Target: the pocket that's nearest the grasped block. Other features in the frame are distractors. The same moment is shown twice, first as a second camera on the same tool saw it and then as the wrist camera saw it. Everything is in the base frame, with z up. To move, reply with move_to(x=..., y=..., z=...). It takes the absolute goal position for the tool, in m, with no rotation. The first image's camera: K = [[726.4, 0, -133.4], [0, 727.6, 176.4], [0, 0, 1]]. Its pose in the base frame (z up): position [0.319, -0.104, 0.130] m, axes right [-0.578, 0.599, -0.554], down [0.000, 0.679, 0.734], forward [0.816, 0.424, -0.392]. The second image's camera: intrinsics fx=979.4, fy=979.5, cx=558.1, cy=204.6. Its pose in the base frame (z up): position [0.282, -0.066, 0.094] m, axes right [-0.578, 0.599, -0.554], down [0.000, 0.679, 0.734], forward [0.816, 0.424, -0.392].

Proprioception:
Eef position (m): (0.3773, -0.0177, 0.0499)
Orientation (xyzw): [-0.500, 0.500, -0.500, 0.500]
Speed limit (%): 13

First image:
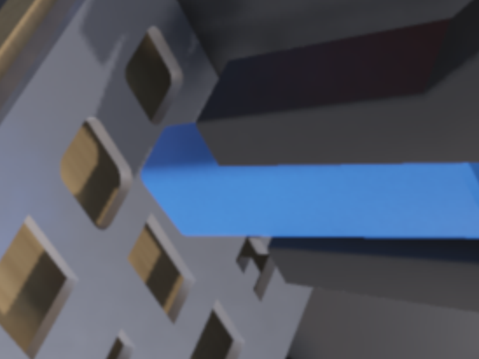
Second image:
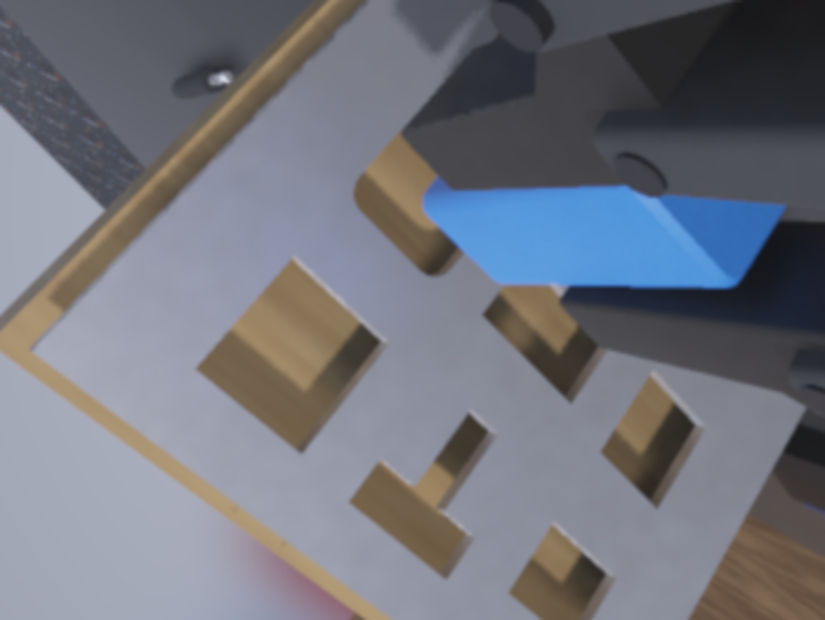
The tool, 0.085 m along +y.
move_to(x=0.3773, y=0.0673, z=0.0499)
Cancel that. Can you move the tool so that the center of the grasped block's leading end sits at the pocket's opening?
move_to(x=0.3927, y=-0.0196, z=0.0499)
